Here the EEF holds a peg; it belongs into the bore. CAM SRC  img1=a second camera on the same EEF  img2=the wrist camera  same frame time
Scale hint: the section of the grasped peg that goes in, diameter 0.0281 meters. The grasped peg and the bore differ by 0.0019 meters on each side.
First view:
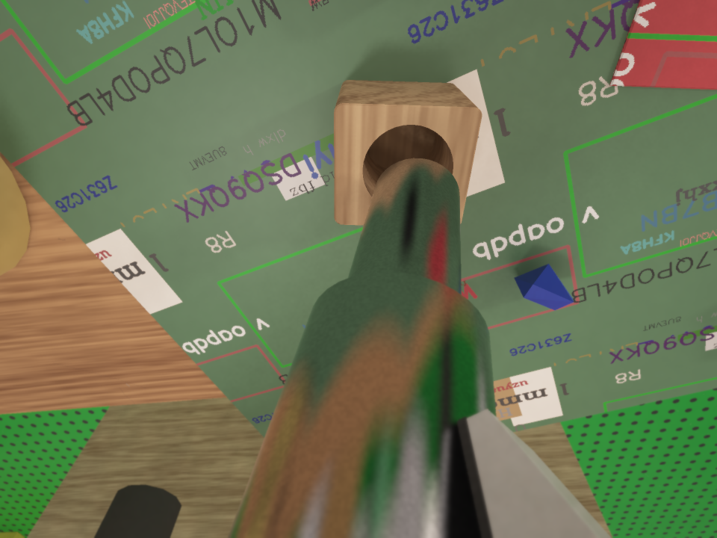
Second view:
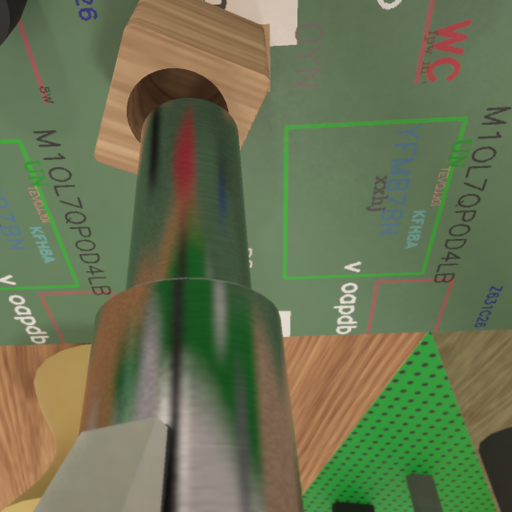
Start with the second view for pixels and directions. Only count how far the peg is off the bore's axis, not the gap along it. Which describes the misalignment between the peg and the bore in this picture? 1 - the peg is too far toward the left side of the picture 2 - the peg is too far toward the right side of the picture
2
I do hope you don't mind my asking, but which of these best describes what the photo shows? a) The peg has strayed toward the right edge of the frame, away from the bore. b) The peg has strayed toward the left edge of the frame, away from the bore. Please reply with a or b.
a
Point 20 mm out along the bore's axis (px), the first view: [413, 193]
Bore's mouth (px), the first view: [407, 171]
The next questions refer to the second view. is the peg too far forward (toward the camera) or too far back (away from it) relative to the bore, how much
too far forward, 1 mm
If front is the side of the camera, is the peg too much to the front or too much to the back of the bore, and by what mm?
Too much to the front, 1 mm.
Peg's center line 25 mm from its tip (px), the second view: [190, 202]
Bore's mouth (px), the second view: [178, 117]
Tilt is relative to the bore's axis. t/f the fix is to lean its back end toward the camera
true
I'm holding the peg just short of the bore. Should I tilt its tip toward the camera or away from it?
Away from the camera.
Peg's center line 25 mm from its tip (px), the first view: [409, 242]
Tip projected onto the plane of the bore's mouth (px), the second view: [193, 116]
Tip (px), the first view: [416, 197]
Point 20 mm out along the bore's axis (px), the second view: [171, 152]
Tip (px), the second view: [190, 137]
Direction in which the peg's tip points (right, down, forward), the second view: [-0.05, -0.79, 0.61]
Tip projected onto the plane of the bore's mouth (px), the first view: [412, 183]
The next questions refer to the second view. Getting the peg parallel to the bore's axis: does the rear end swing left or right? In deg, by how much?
5.7° left
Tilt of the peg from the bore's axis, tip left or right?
Left
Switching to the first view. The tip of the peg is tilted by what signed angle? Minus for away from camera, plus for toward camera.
+4.0°
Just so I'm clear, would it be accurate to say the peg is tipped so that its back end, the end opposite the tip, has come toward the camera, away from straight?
No
